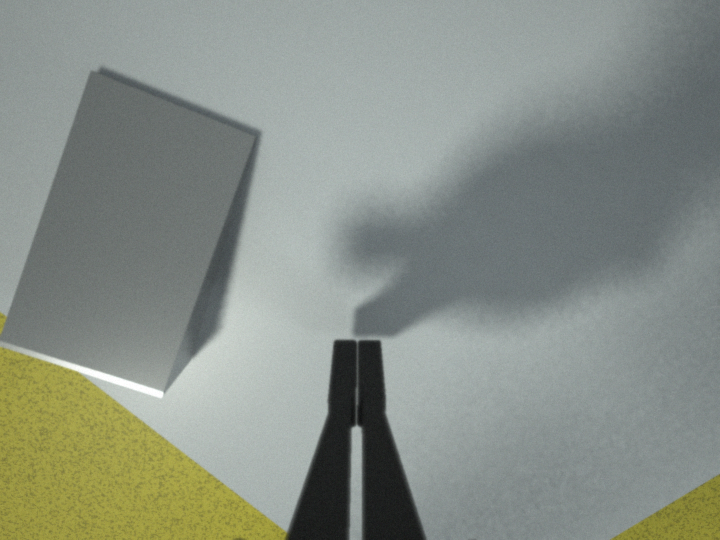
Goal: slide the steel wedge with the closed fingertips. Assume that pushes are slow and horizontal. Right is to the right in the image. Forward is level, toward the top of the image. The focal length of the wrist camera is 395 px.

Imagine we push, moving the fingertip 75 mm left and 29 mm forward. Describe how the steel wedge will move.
It slides along with almost no turn.

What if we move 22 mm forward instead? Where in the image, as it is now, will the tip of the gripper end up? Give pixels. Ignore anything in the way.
(357, 294)

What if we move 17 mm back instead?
(357, 394)

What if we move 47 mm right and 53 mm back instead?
(479, 474)

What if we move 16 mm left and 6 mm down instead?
(313, 345)

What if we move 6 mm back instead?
(357, 368)

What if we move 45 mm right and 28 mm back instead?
(480, 420)
